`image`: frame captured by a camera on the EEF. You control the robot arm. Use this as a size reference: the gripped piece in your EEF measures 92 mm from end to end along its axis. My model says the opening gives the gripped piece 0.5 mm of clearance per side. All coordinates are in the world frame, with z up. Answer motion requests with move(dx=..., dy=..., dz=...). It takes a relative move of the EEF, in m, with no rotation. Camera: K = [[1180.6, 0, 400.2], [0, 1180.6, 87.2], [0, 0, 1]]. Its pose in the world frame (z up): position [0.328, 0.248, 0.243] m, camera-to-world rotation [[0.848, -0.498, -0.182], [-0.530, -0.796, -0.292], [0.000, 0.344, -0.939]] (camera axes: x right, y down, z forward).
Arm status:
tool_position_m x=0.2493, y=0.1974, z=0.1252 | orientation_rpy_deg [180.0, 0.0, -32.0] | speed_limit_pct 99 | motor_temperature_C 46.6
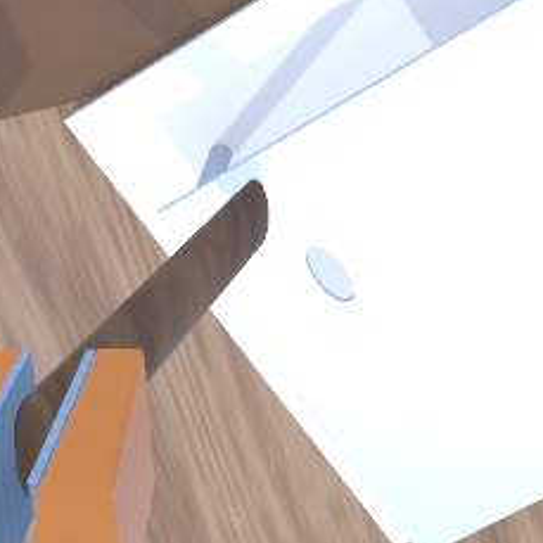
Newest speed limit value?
99%
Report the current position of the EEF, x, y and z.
x=0.2493, y=0.1974, z=0.1252
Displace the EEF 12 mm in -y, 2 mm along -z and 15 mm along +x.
move(dx=0.0150, dy=-0.0120, dz=-0.0020)
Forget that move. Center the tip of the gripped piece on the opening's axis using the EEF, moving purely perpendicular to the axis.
move(dx=0.0017, dy=-0.0218, dz=0.0000)
